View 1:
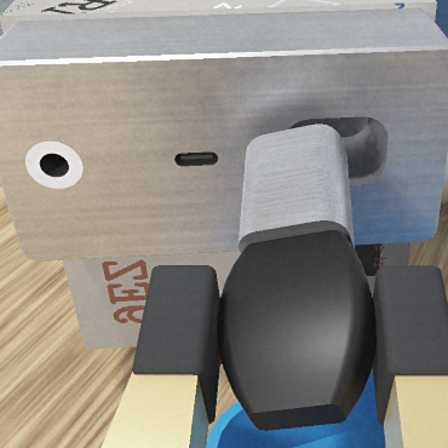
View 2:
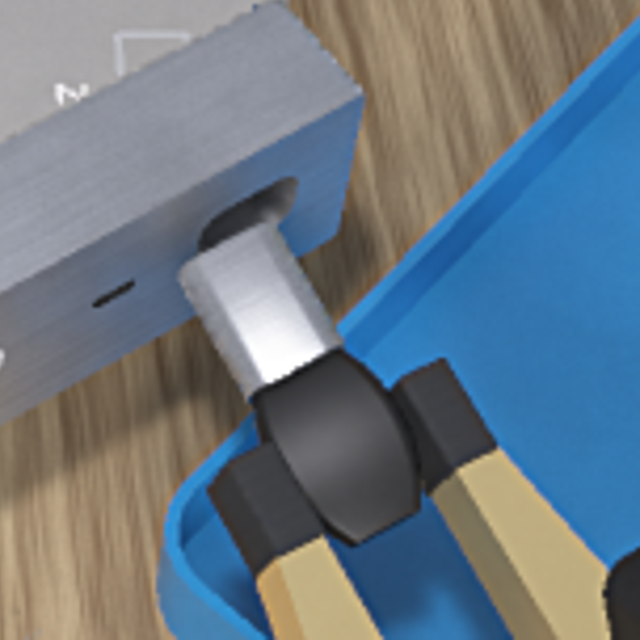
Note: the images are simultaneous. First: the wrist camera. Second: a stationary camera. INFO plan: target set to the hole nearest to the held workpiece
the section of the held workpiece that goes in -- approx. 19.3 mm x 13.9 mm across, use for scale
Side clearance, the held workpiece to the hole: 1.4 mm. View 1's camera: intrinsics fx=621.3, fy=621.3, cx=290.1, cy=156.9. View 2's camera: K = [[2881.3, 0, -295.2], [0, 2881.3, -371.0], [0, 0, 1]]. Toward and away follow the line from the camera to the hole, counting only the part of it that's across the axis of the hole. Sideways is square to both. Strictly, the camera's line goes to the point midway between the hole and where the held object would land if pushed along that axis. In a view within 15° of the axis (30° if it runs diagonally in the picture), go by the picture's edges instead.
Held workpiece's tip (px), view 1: (297, 153)
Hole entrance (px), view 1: (335, 153)
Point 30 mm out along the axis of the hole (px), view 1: (357, 243)
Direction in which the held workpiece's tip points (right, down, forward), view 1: [0.01, -0.70, 0.71]
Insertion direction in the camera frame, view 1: [-0.06, -0.51, 0.86]
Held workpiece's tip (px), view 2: (225, 250)
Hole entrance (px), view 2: (247, 220)
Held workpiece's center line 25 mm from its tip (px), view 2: (299, 377)
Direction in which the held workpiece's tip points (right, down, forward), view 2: [-0.43, -0.78, 0.45]
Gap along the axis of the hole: 4.2 mm
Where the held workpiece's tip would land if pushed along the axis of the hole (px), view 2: (210, 232)
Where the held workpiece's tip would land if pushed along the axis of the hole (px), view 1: (295, 142)

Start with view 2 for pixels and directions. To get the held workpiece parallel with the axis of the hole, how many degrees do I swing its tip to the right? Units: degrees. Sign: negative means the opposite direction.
-9.3

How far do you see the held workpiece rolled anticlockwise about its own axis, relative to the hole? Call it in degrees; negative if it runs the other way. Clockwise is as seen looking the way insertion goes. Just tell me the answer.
+15.3

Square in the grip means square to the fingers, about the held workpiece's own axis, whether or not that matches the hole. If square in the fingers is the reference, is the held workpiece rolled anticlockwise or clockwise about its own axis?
Anticlockwise

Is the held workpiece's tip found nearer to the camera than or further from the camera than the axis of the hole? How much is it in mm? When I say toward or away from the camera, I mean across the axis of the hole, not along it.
6.1 mm nearer

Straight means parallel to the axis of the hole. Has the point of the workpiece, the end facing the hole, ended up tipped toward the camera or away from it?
Toward the camera
